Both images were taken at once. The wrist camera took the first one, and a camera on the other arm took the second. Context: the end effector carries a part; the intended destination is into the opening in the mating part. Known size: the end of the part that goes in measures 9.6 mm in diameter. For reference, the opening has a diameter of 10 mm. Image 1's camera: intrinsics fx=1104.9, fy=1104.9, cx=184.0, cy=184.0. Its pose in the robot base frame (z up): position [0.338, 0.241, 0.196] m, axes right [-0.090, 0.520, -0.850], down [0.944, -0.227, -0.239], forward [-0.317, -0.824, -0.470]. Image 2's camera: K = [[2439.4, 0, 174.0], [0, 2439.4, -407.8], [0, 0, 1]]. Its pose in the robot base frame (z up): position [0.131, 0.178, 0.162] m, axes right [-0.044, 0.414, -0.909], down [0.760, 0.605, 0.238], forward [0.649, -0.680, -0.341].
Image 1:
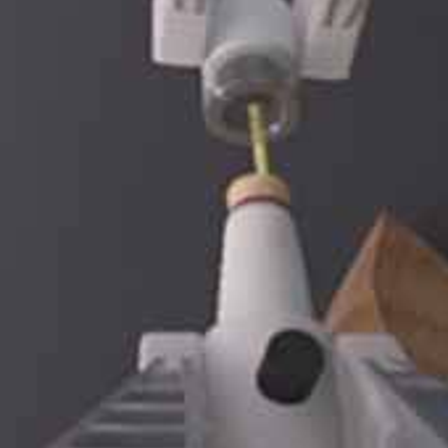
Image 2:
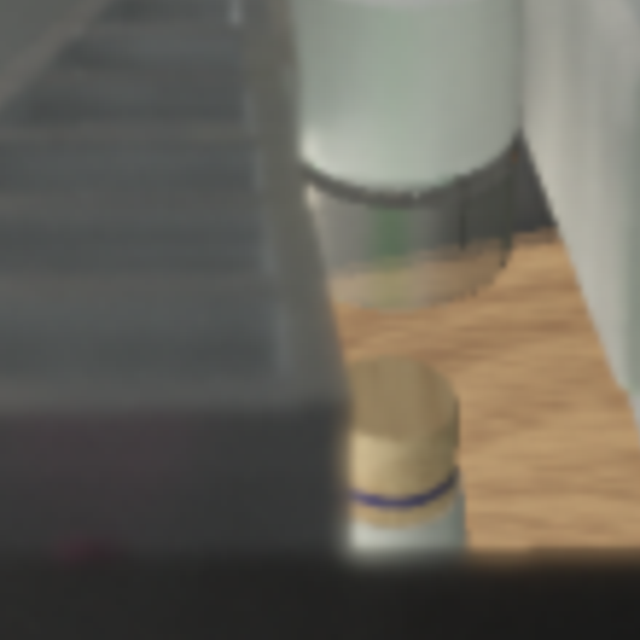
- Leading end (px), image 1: (258, 192)
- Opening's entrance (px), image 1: (253, 114)
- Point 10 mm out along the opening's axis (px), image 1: (255, 161)
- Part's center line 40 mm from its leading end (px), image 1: (271, 423)
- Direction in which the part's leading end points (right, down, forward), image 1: [0.00, -0.78, 0.63]
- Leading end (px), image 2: (390, 397)
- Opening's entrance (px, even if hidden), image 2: (389, 239)
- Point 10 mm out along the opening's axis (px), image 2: (385, 364)
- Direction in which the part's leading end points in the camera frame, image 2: [0.00, -0.94, -0.34]
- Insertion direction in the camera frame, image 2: [0.00, -0.94, -0.34]
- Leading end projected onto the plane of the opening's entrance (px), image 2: (396, 219)
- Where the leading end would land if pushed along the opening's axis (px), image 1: (254, 124)
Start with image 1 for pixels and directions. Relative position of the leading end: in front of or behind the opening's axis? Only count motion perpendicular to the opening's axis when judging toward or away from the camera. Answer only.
Behind
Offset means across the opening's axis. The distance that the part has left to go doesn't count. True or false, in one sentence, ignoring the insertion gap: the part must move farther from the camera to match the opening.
False, it must not move farther from the camera.
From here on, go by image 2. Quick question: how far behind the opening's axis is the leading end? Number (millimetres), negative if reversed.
2.3
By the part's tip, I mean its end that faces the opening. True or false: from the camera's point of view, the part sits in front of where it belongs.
False
